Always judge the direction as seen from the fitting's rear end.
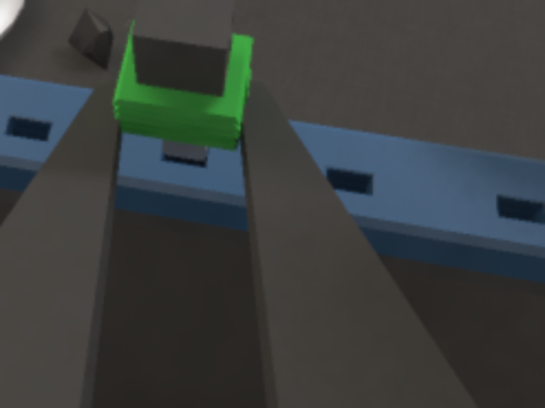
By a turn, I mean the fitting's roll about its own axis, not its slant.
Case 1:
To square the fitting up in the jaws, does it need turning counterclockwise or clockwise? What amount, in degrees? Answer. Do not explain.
Counterclockwise, 10°
